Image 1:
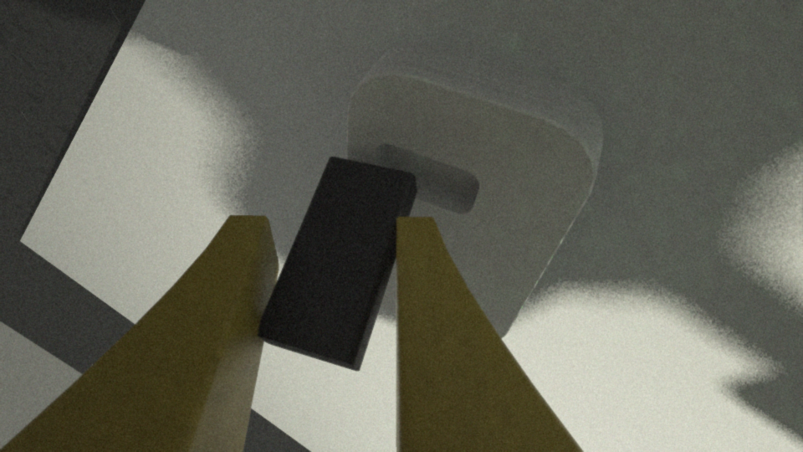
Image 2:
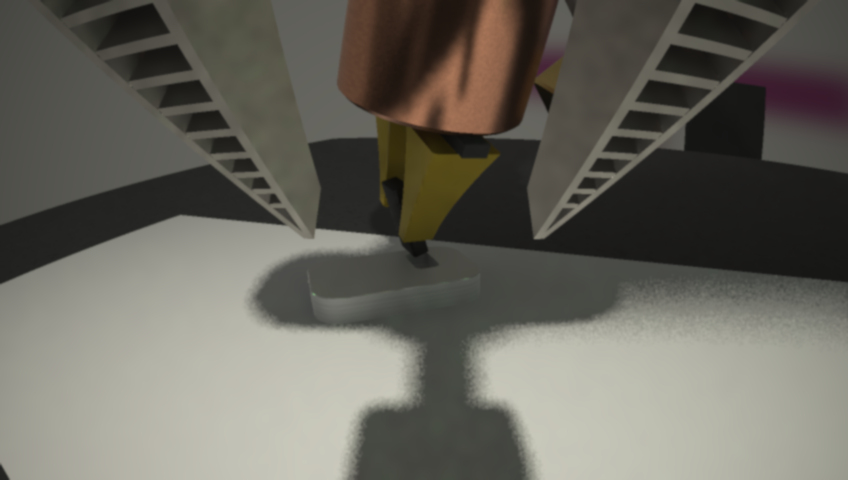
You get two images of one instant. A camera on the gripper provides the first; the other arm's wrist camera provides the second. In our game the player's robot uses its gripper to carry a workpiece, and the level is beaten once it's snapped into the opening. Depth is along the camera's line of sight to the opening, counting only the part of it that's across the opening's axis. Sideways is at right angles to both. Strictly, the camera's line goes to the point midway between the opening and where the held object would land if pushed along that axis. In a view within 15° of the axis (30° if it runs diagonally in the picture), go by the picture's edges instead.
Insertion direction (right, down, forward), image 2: [0.03, 0.95, 0.31]
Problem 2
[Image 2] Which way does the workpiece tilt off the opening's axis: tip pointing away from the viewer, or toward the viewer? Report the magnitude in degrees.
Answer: Away, 11.0°
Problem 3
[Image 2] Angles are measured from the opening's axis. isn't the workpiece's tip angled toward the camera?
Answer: no
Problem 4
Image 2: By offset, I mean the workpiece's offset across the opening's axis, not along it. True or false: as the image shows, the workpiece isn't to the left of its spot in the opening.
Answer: False
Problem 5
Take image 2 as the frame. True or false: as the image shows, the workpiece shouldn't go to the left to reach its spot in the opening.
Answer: True
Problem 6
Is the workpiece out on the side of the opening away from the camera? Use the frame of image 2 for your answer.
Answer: Yes
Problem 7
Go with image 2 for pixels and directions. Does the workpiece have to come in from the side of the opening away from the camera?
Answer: Yes
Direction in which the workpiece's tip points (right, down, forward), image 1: [0.29, -0.87, 0.40]
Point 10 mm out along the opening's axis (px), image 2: [421, 240]
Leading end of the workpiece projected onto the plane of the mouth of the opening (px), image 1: [380, 165]
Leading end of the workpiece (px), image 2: [414, 248]
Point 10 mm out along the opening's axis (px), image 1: [405, 213]
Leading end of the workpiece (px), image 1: [373, 174]
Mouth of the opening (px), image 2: [421, 260]
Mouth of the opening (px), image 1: [424, 179]
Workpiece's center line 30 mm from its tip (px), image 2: [398, 195]
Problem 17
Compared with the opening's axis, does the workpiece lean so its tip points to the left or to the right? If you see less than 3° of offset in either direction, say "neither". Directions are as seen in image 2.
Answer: Right
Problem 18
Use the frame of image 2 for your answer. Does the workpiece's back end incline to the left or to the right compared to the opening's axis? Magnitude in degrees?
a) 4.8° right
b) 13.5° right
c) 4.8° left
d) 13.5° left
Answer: d
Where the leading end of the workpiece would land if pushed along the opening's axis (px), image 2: [415, 253]
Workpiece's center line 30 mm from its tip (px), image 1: [320, 317]
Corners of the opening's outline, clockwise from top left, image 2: [403, 254], [426, 251], [441, 265], [416, 269]
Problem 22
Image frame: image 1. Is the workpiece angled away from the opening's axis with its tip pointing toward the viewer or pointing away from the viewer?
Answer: Toward
